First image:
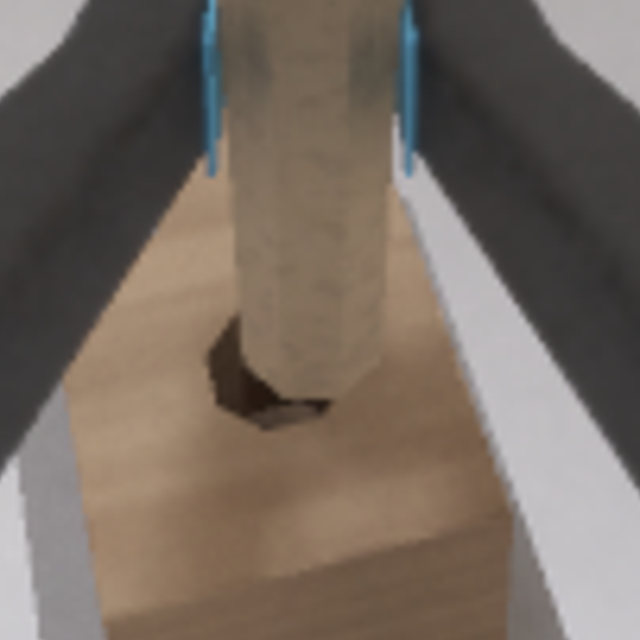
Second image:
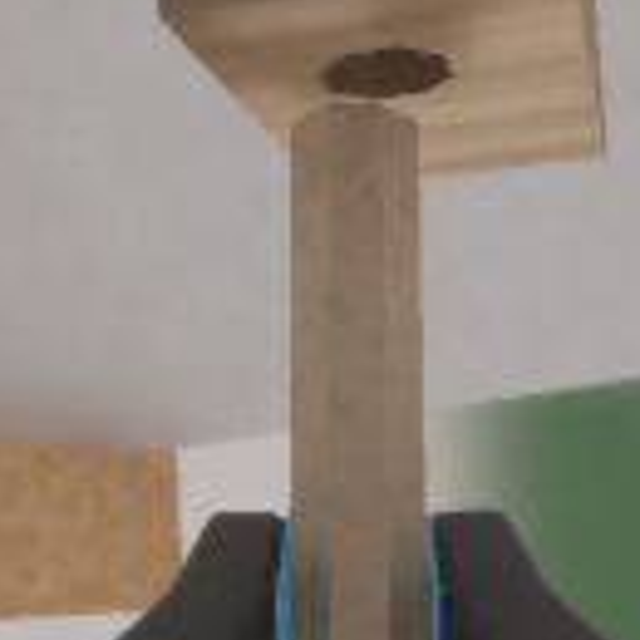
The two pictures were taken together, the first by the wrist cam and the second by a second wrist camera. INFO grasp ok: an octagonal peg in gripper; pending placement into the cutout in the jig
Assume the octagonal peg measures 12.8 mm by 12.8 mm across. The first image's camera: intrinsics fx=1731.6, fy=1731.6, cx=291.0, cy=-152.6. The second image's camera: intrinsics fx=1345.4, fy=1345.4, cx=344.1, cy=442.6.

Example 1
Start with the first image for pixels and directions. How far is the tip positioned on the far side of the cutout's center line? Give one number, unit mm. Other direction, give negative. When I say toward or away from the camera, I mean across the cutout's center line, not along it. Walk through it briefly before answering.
The first image: tip at (311, 336), cutout at (278, 363)
The second image: tip at (354, 130), cutout at (385, 74)
Let g be the gap along the axis, d the offset away from the first image's camera, and s the offset to the right in the first image
s ≈ 3.5 mm
In the first image it looks 2.0 mm out along the axis: 0.53 g + 0.85 d - 0.02 s = 2.0
In the second image it looks 5.2 mm out along the axis: 0.93 g + 0.37 d + 0.02 s = 5.2
Solving: g = 6.0 mm, d = -1.3 mm
Answer: -1.3

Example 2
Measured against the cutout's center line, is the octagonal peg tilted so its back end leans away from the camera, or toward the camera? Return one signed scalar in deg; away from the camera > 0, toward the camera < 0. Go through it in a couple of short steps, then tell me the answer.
Tip at (311, 336)
30 mm back along its center line: (310, 162)
If it were straight, that would be at (294, 133)
The difference has a component of 29.3 px toward the camera
At about 9.76 px/mm, that's 29.3 / 9.76 = 3.0 mm
Its back end leans asin(3.0 / 30) = 6° that way, so its tip points away from the camera
Answer: -6

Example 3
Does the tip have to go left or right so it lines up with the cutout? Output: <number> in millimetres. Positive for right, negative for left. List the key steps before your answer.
Tip at (311, 336), cutout at (278, 363)
Gap along the axis ≈ 6.0 mm
Pushed straight in, it lands at (314, 371)
Its miss has a component of 35.9 px right
Scale that way ≈ 10.4 px/mm
Offset = 35.9 / 10.4 = 3.5 mm
Answer: -3.5
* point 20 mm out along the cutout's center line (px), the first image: (264, 240)
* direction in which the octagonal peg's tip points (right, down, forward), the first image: [0.01, 0.68, 0.74]
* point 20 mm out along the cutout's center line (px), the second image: (396, 264)
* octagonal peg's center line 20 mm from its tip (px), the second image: (356, 318)
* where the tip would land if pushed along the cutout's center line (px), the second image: (351, 73)

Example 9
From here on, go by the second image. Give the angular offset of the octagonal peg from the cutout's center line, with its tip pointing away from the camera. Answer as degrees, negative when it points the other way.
6

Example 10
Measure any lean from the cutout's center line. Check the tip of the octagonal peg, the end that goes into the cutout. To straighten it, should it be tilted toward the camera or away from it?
Toward the camera
